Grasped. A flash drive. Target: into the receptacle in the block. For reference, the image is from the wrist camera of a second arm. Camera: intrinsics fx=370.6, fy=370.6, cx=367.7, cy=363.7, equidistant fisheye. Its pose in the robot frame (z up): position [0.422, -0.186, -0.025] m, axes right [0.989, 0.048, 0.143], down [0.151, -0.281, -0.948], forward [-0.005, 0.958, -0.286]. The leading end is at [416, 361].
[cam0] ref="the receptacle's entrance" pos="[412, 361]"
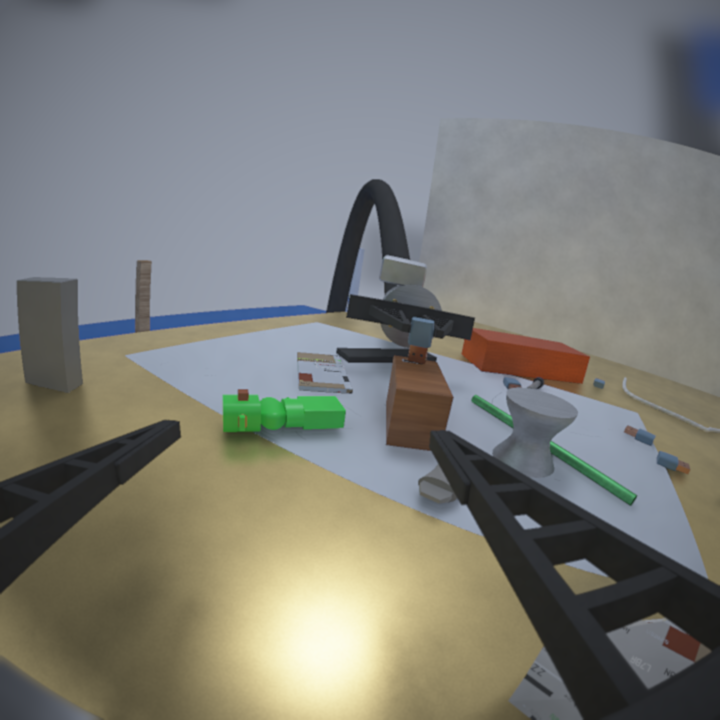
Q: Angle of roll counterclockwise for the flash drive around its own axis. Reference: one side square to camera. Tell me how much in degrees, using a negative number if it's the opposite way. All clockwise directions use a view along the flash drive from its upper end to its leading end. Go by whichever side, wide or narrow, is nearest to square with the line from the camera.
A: -6
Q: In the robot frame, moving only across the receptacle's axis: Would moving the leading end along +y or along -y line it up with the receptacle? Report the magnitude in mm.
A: Can't tell exactly from this view: somewhere between 2 mm -y and 8 mm +y. A closer look or another angle would help.
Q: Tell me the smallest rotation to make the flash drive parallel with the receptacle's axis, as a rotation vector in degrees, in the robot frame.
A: [-6, 2, 0]
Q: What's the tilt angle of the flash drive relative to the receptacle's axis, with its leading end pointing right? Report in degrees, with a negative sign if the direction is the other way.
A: 1
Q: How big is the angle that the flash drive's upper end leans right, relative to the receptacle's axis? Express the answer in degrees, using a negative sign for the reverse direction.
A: -1
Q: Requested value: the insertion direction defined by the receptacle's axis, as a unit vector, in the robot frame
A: [0.00, 0.00, -1.00]
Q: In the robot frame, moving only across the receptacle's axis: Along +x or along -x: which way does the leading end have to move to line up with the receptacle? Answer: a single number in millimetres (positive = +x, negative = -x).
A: -3
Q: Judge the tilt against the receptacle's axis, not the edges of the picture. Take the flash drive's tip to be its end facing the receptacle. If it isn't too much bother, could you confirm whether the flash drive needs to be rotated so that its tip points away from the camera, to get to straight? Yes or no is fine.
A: No
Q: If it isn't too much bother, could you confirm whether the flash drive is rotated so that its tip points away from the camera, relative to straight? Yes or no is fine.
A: Yes
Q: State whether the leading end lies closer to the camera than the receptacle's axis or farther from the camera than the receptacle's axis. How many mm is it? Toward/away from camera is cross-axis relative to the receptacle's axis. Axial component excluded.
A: Hard to tell from this view: probably between 11 mm closer and 0 mm. A closer look or another angle would help.
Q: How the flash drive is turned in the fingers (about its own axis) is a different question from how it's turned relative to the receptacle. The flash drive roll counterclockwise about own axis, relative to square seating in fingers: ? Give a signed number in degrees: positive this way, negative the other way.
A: -12
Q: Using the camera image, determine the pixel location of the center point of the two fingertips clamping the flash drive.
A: [422, 331]
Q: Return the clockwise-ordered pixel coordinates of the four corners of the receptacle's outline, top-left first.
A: [403, 359], [420, 362], [421, 364], [403, 361]
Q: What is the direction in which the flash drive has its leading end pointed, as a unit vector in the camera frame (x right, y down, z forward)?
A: [-0.10, 0.92, 0.38]
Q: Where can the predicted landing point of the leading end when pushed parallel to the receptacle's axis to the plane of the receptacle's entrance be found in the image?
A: [416, 363]
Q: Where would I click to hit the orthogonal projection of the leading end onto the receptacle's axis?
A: [412, 360]
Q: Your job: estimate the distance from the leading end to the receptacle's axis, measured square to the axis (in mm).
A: 3
